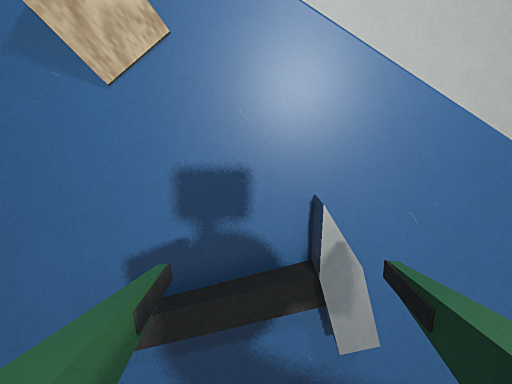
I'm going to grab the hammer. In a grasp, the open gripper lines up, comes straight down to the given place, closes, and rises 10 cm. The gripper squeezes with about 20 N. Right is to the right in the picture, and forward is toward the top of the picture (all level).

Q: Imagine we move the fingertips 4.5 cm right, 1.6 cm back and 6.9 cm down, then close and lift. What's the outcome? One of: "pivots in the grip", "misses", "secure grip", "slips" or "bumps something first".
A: pivots in the grip

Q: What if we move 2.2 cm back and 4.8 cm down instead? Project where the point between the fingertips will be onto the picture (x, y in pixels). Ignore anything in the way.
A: (272, 261)

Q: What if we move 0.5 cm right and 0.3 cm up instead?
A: (287, 272)
